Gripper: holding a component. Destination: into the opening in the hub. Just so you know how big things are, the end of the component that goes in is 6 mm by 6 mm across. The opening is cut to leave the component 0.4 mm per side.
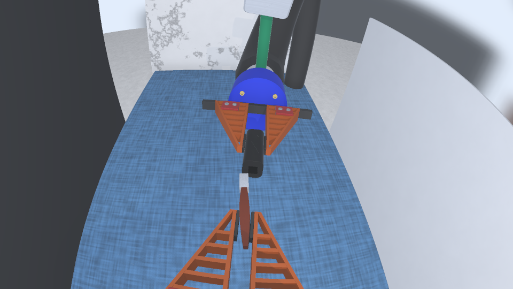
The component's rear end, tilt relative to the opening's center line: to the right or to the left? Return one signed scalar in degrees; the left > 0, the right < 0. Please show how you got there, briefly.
Tip at [243, 176]
50 mm back along its center line: [245, 242]
If it were straight, that would be at [236, 240]
The difference has a component of 8.8 px to the right
At about 1.86 px/mm, that's 8.8 / 1.86 = 4.7 mm
Its rear end leans asin(4.7 / 50) = 5° that way, so its tip points to the left
Answer: -5
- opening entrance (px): [253, 170]
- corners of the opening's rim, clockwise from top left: [248, 166], [258, 167], [257, 174], [247, 173]
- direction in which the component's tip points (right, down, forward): [-0.05, -0.63, 0.78]
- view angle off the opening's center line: 43°
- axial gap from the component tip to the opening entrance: 6.8 mm
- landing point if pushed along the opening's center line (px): [244, 169]
